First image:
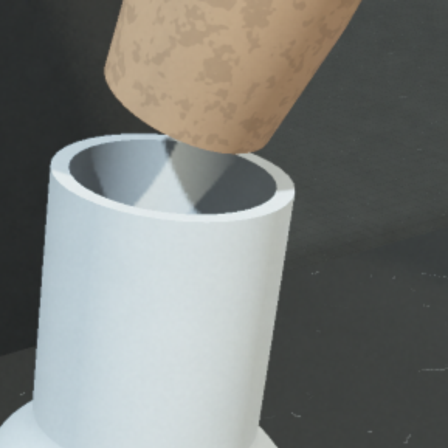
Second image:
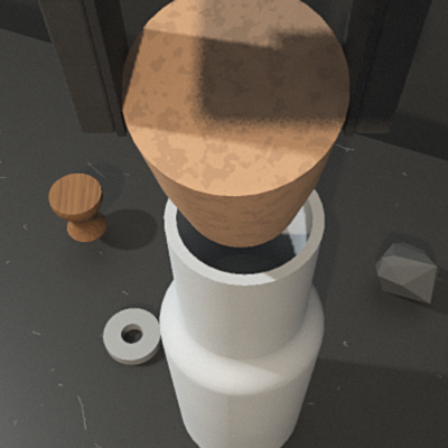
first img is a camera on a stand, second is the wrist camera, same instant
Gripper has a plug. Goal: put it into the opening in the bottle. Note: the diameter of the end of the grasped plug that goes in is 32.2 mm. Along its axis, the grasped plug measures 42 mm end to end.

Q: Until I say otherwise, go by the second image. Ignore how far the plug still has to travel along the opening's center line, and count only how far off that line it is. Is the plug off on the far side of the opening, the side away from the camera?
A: No
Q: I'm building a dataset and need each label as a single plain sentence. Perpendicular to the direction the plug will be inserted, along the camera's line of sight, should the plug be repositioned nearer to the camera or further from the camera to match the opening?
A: It should be repositioned further from the camera.
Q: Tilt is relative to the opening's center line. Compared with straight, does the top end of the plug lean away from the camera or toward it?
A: toward
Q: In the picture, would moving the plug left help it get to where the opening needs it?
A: No
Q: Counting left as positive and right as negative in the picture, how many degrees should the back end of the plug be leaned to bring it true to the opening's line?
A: -2°
